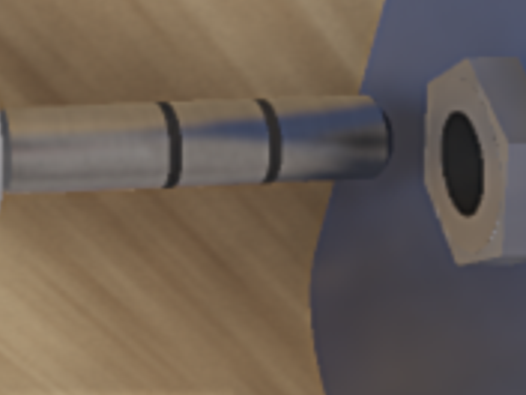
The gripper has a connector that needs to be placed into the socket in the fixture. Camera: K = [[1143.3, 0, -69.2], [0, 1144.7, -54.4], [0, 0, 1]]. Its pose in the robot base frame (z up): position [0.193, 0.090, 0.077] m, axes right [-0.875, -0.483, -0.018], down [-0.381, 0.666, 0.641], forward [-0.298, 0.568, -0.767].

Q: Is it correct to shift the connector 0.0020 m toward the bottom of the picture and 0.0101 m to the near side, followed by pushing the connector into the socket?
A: Not yet. Swing the connector's rear end 8 deg to the far side, pivoting on its tip. Then make that move, and push it straight in.
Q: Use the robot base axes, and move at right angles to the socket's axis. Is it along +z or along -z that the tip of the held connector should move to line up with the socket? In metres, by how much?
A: 0.0080 m +z
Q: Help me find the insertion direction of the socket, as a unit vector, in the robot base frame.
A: [-0.85, -0.52, 0.00]
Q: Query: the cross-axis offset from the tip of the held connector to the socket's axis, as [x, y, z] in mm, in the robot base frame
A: [3.4, -5.5, 8.0]
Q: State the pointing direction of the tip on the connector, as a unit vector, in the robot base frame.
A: [-0.89, -0.44, -0.11]
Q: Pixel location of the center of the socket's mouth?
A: (462, 163)
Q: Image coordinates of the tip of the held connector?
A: (378, 136)
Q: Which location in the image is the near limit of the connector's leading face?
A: (393, 135)
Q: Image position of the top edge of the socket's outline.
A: (456, 110)
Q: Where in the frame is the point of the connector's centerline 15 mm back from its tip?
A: (188, 143)
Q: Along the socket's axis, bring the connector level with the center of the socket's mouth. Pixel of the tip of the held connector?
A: (405, 135)
